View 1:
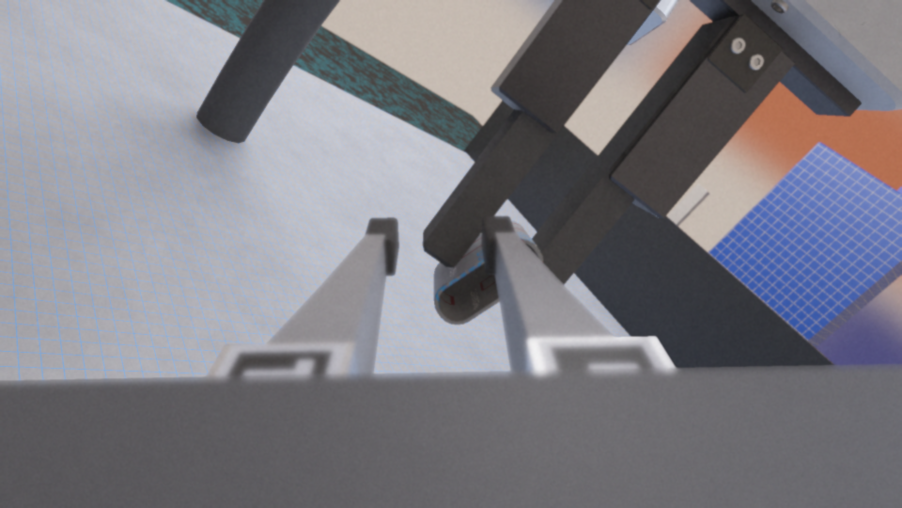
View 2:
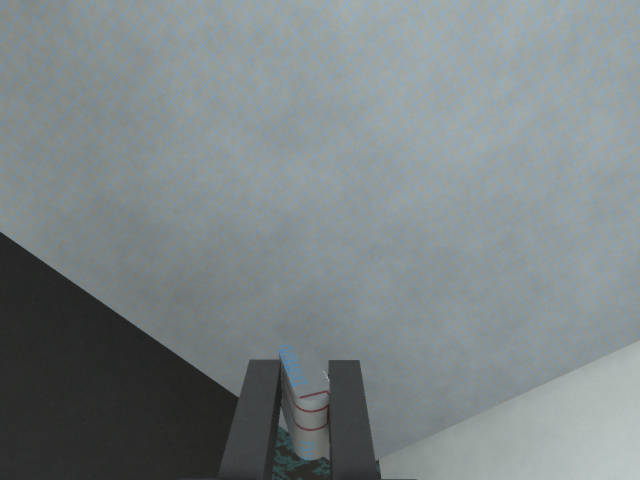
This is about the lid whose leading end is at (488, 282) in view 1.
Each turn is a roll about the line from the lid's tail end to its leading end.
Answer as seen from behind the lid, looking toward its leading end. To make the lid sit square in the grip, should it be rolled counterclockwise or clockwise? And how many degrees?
19° clockwise

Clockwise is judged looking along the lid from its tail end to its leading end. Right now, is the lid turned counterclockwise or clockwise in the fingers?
counterclockwise

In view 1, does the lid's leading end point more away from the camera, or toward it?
toward
